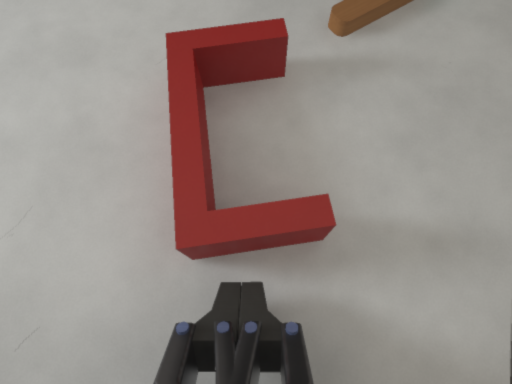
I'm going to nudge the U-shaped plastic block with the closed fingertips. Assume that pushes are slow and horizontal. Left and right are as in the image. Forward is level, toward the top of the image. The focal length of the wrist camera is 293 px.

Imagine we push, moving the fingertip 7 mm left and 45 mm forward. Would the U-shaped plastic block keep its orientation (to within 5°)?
Yes
